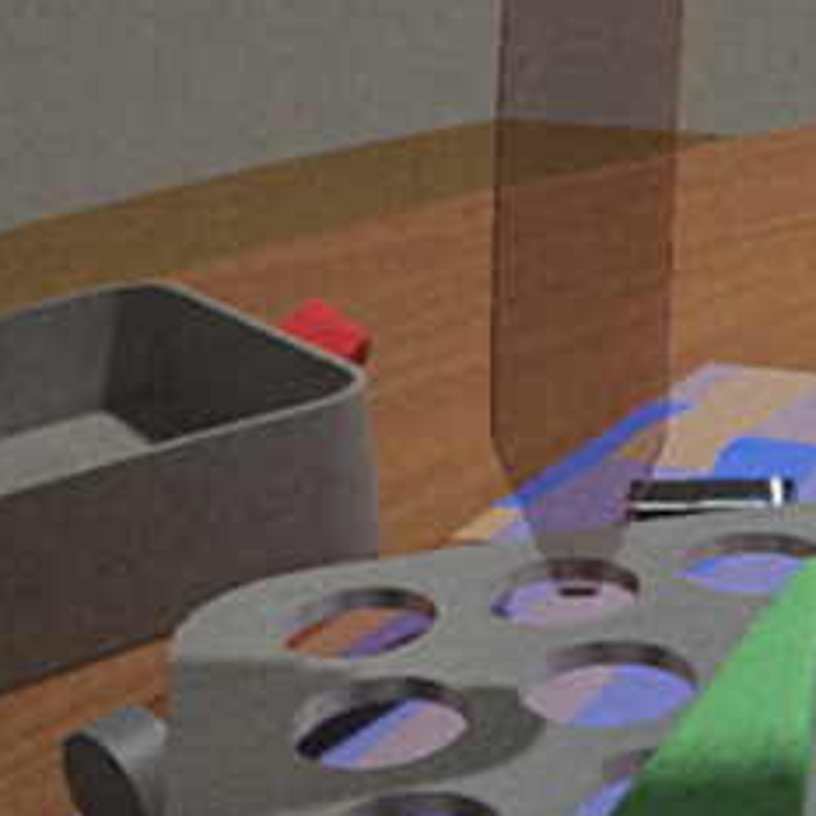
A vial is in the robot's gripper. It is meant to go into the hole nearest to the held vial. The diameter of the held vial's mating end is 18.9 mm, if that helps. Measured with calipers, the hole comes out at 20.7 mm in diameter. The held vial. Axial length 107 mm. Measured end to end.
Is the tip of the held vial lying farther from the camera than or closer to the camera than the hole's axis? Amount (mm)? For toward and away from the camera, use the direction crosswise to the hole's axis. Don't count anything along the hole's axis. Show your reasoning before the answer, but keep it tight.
Lower end at (578,592), hole at (607,681)
Gap along the axis ≈ 12.5 mm
Pushed straight in, it lands at (585,694)
Its miss has a component of 11.4 px closer to the camera
Scale that way ≈ 4.19 px/mm
Offset = 11.4 / 4.19 = 2.7 mm
Answer: Closer, 2.7 mm
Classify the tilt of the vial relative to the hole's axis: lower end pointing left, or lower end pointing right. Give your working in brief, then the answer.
Lower end at (578,592)
50 mm back along its center line: (586,124)
If it were straight, that would be at (560,126)
The difference has a component of 25.9 px right
At about 9.91 px/mm, that's 25.9 / 9.91 = 2.6 mm
Its tail end leans asin(2.6 / 50) = 3° that way, so its lower end points left
Answer: Left
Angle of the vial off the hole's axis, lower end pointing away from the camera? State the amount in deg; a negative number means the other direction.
-13
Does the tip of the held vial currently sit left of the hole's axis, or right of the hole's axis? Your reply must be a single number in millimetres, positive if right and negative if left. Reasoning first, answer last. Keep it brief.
Lower end at (578,592), hole at (607,681)
Gap along the axis ≈ 12.5 mm
Pushed straight in, it lands at (585,694)
Its miss has a component of 23.2 px left
Scale that way ≈ 8.83 px/mm
Offset = 23.2 / 8.83 = 2.6 mm
Answer: -2.6
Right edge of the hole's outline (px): (697,675)
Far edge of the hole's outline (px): (604,640)
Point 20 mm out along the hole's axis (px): (598,517)
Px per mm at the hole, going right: 8.8
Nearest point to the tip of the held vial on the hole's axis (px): (602,580)
